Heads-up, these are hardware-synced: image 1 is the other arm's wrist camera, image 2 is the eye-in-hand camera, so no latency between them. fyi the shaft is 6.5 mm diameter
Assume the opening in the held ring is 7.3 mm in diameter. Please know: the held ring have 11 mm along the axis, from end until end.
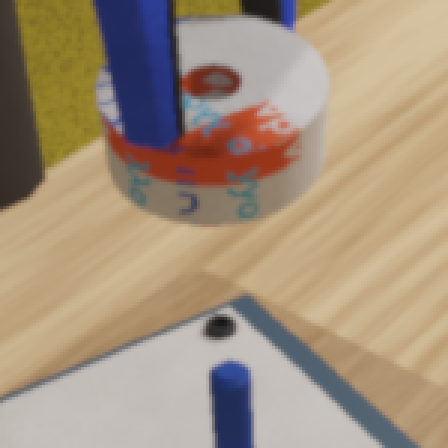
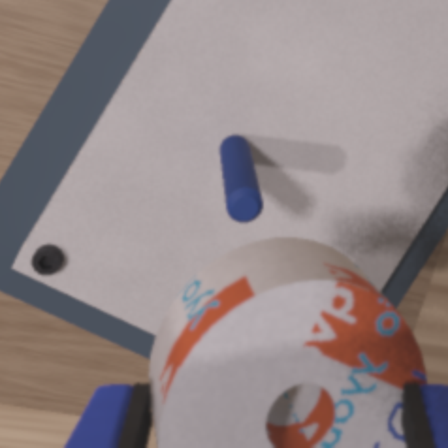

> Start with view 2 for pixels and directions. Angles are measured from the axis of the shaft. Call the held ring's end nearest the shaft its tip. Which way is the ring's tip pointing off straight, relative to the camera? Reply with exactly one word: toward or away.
away

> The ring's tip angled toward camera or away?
away

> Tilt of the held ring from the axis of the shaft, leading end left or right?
Left

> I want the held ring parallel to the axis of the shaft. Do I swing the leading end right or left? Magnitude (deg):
Right, 9 deg
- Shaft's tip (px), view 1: [229, 369]
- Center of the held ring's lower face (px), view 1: [215, 152]
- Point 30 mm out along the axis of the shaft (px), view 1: [218, 196]
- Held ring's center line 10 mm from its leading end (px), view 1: [212, 86]
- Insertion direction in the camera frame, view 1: [0.04, 0.72, 0.69]
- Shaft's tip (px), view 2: [245, 208]
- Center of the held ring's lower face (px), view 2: [272, 355]
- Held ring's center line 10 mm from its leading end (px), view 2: [298, 414]
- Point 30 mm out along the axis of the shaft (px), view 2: [265, 319]
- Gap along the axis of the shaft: 3.65 cm
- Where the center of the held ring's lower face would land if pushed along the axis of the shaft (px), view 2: [245, 208]
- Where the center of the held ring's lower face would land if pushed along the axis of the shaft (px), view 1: [229, 369]
